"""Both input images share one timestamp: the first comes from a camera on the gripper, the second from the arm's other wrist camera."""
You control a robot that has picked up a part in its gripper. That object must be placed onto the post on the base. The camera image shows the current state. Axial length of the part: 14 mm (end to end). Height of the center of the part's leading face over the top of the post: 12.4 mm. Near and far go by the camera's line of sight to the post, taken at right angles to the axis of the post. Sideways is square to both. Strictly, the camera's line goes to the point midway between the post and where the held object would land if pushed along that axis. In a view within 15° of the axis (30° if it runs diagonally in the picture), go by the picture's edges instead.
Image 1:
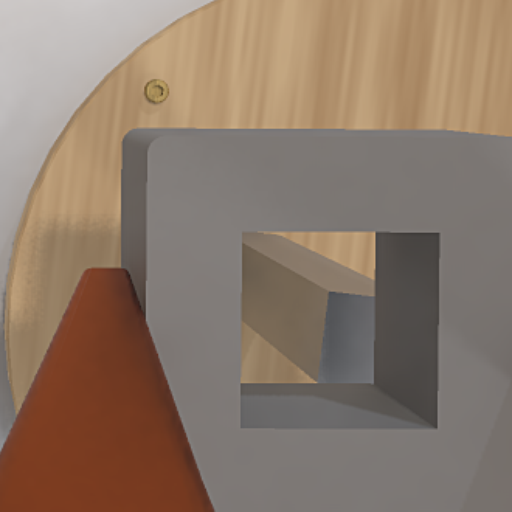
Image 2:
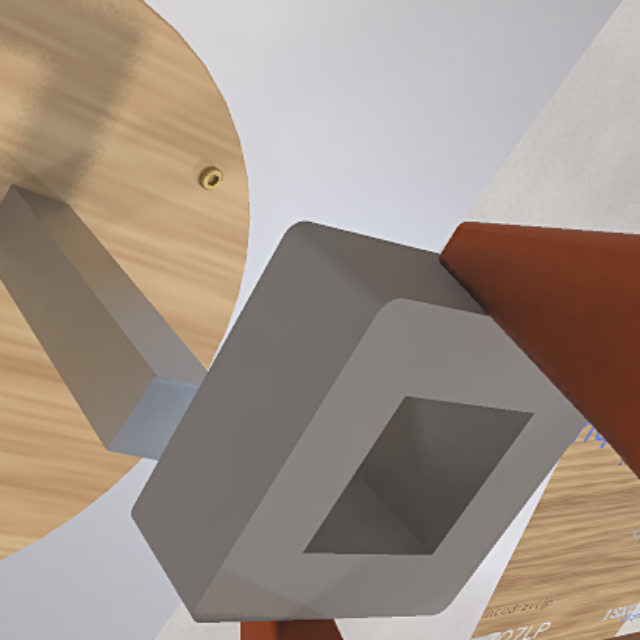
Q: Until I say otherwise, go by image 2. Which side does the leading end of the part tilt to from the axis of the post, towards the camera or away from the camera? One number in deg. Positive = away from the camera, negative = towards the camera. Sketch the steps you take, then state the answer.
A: If it were straight, the part would be seen about 56° from end-on
It's seen about 56° from end-on
Its tail end leans 56 - 56 = 0°
So: 0

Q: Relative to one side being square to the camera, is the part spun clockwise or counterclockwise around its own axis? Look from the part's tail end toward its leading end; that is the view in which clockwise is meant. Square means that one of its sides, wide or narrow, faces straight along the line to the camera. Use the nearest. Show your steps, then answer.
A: Across its leading end, its midline runs from [254, 523] to [425, 249]
Square to the camera, that would run from [207, 508] to [466, 276]
So it's rolled about 26° counterclockwise
So: Counterclockwise

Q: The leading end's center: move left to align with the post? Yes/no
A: Yes

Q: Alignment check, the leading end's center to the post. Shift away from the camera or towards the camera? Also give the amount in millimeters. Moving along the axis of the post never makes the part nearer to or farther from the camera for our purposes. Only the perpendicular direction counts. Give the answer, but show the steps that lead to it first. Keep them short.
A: Image 2: leading end at [334, 395], post at [166, 421]
Image 1: leading end at [288, 297], post at [368, 342]
Let g be the gap along the axis, d the offset away from image 2's camera, and s the offset to the right in image 2
s ≈ 17.6 mm
In image 2 it looks 8.5 mm out along the axis: 0.78 g + 0.62 d - 0.06 s = 8.5
In image 1 it looks 0.5 mm across the axis (down is positive): -1.0 d + 0.01 s = 0.5
Solving: g = 12.5 mm, d = -0.3 mm
So: Away, 0.3 mm

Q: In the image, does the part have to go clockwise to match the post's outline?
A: Yes.

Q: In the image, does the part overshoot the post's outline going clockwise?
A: No.

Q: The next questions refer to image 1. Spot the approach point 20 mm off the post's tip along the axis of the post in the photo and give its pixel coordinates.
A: [451, 394]

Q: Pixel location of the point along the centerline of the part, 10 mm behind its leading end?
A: [323, 319]

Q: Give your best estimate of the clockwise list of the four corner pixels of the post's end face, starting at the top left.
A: [328, 291], [420, 302], [409, 394], [317, 382]

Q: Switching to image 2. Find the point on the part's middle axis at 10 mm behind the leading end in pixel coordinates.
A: [392, 454]

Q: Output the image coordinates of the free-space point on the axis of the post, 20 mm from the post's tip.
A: [253, 540]

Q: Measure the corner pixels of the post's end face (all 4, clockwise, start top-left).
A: [156, 374], [225, 392], [176, 464], [106, 450]

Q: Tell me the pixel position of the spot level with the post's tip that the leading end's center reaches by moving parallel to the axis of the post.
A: [273, 332]

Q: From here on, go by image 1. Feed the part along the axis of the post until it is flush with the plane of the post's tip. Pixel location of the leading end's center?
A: [253, 275]
